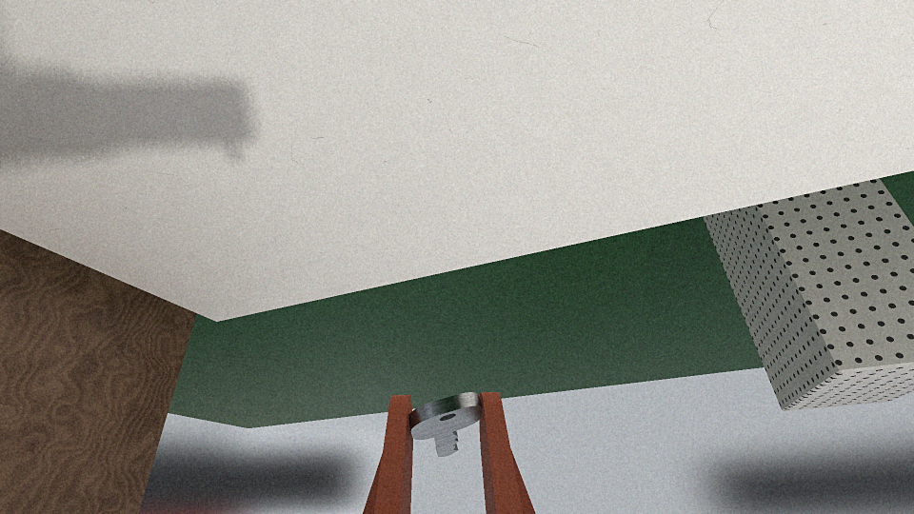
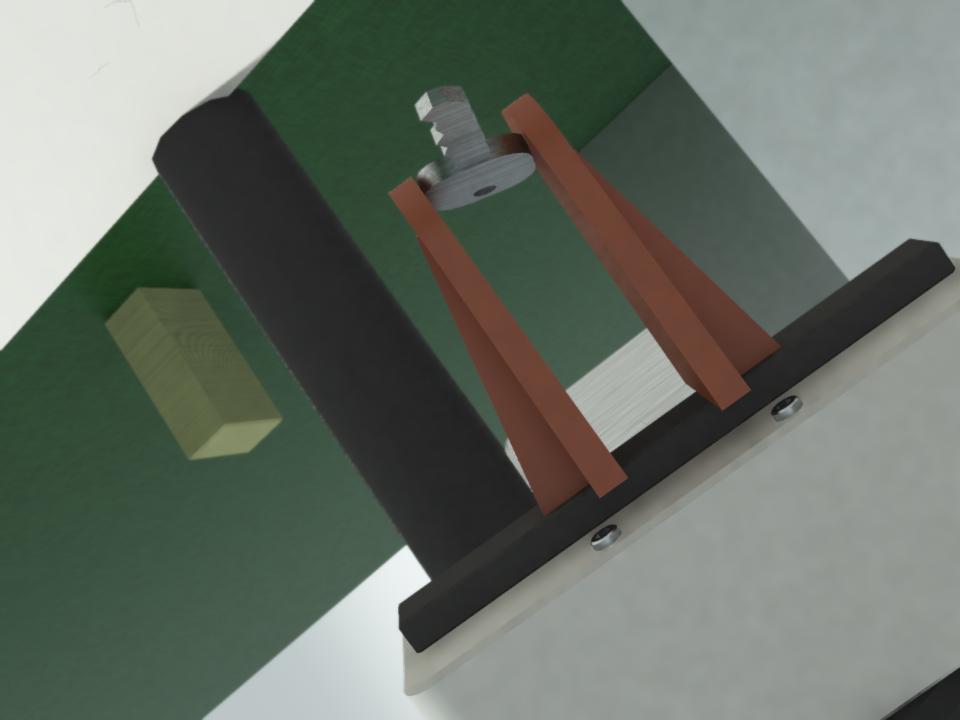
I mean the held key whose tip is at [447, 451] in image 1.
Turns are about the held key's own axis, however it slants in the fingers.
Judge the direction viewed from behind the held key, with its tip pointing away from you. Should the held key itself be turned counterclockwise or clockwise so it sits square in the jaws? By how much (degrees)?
15° clockwise

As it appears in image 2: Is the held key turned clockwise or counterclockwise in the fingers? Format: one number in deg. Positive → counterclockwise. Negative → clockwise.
-15

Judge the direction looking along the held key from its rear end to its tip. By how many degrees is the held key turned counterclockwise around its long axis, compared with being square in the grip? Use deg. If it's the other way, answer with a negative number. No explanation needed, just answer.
15

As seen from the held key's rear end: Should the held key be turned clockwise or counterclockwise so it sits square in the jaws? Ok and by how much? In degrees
15° clockwise
